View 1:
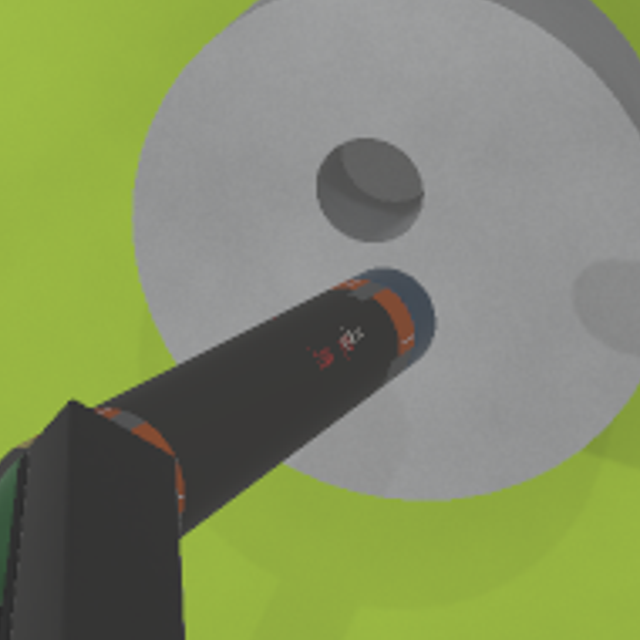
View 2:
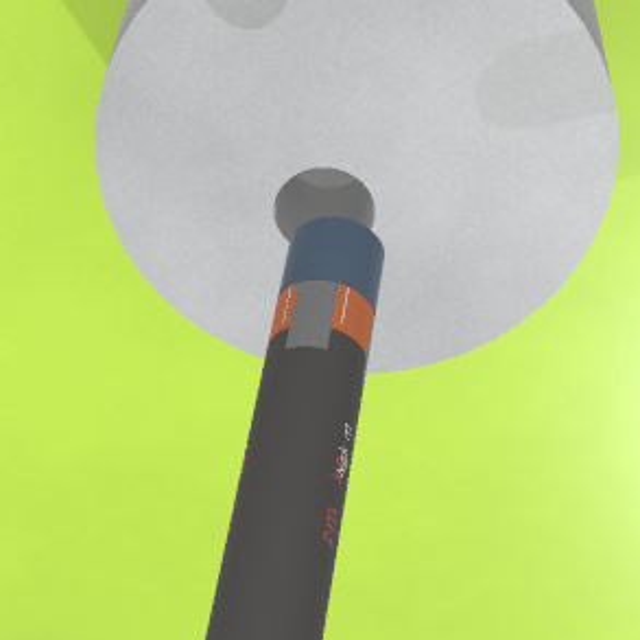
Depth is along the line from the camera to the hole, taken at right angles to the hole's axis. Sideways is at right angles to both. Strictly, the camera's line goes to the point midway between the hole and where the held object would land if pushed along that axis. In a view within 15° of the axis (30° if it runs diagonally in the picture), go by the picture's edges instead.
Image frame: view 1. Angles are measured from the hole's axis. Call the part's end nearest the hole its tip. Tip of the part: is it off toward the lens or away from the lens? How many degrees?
Away from the lens, 8°
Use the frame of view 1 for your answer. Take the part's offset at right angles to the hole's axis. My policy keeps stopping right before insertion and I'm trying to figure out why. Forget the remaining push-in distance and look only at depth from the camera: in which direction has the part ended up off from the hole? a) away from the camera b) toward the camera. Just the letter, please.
a
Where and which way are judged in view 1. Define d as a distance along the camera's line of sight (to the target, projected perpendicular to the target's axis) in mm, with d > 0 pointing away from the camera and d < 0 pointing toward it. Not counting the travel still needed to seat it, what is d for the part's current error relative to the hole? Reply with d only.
6
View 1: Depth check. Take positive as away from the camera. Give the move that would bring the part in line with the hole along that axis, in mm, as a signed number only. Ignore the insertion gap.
-6
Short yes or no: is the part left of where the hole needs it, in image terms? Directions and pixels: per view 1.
No
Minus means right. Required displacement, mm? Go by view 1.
11 mm
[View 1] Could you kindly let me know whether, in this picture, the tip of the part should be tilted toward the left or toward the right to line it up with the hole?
The tip should be tilted toward the left.
